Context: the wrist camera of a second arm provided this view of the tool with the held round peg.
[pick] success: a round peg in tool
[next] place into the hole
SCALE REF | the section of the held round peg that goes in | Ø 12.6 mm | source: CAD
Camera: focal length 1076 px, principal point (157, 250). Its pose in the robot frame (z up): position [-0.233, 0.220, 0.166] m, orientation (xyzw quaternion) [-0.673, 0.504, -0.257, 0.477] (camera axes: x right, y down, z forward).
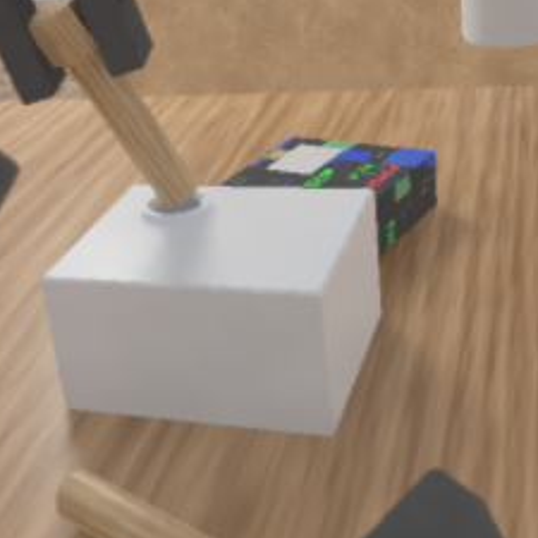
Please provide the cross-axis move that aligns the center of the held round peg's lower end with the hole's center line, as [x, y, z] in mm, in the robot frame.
[-0.3, 1.9, 0.0]
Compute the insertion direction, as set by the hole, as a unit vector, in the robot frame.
[0.00, 0.00, -1.00]
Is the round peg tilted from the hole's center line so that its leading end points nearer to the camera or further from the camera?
further
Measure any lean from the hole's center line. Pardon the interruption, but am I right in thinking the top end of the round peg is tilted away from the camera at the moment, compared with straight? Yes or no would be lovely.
No
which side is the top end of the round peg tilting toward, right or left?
left
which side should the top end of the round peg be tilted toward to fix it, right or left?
right
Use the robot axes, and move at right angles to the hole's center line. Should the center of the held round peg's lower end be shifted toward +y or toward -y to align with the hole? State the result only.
+y
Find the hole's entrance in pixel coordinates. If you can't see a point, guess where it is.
(175, 202)
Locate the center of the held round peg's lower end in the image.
(180, 193)
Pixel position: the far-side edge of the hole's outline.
(174, 193)
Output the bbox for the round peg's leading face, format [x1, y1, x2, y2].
[163, 179, 198, 207]
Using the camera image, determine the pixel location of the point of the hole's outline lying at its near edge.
(177, 211)
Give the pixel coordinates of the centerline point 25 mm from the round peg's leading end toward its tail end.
(135, 128)
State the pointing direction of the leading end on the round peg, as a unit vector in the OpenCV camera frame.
[0.53, 0.73, 0.44]
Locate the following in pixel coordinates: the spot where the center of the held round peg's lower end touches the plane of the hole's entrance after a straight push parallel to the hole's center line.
(182, 201)
